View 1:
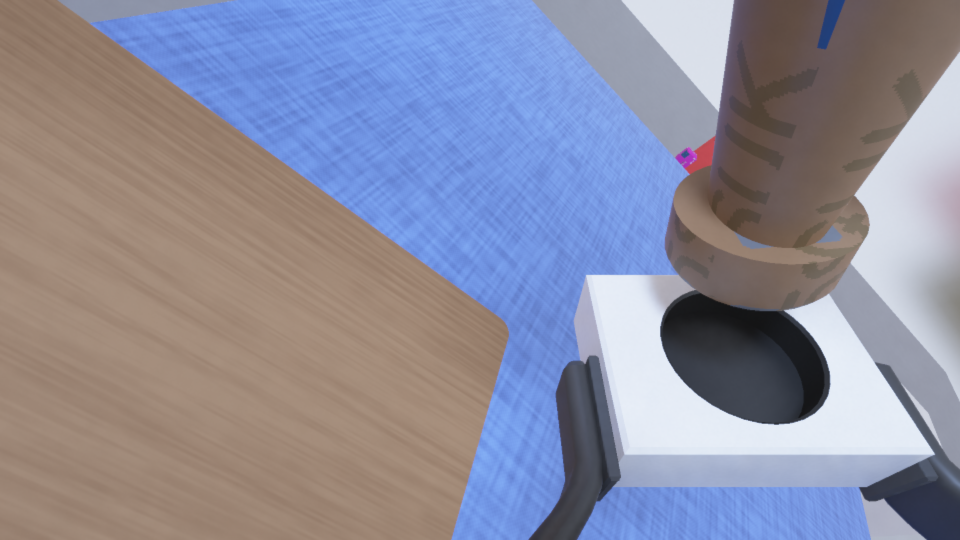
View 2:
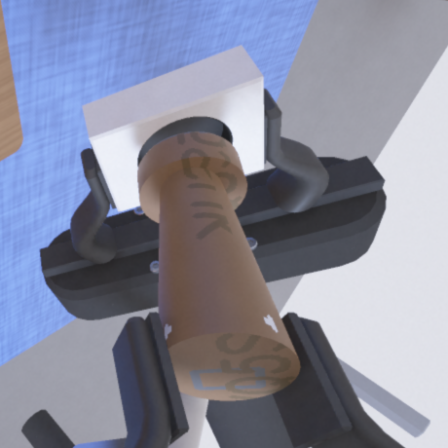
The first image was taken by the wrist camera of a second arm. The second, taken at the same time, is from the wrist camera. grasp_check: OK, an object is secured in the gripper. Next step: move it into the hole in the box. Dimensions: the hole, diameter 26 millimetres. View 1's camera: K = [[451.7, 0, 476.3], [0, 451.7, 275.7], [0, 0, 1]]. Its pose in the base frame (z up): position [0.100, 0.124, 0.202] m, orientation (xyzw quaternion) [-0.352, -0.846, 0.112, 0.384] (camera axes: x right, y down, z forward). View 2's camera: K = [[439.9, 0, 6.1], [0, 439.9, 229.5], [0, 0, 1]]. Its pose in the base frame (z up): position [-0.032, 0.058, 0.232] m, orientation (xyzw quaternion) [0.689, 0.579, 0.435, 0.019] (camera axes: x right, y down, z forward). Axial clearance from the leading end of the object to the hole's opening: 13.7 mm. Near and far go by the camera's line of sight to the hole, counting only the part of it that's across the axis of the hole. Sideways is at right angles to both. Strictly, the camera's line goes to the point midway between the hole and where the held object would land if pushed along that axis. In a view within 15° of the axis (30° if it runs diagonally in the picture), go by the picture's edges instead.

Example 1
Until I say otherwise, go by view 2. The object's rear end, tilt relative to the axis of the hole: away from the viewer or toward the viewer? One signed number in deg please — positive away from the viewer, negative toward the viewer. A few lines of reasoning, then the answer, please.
If it were straight, the object would be seen about 48° from end-on
It's seen about 43° from end-on
Its rear end leans 48 - 43 = 5° toward the viewer, so its leading end points away from the viewer
Final answer: -5
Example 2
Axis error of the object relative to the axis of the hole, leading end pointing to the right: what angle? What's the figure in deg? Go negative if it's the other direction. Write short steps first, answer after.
Leading end at [186, 168]
50 mm back along its center line: [220, 345]
If it were straight, that would be at [259, 348]
The difference has a component of 34.5 px to the left
At about 5.7 px/mm, that's 34.5 / 5.7 = 6.1 mm
Its rear end leans asin(6.1 / 50) = 7° that way, so its leading end points to the right
Final answer: +7
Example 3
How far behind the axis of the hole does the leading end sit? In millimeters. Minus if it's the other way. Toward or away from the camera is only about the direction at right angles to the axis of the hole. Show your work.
View 2: leading end at [186, 168], hole at [184, 154]
View 1: leading end at [745, 255], hole at [741, 348]
Let g be the gap along the axis, d the offset away from view 2's camera, and s the offset to the right in view 2
s ≈ -0.9 mm
In view 2 it looks 3.6 mm out along the axis: 0.72 g + 0.69 d = 3.6
In view 1 it looks 12.7 mm out along the axis: 0.68 g - 0.42 d + 0.6 s = 12.7
Solving: g = 13.8 mm, d = -9.2 mm
Final answer: -9.2
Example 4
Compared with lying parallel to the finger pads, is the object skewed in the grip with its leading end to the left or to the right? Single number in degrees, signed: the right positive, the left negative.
+9
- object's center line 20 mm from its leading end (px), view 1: [788, 142]
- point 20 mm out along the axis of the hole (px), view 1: [805, 270]
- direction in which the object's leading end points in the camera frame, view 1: [0.13, 0.70, 0.70]
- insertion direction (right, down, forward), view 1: [0.00, 0.66, 0.75]
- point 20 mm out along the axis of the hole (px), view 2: [204, 204]
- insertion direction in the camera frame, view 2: [-0.02, -0.77, 0.63]
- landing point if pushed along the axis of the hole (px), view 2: [172, 135]
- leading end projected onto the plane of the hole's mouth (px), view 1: [712, 307]
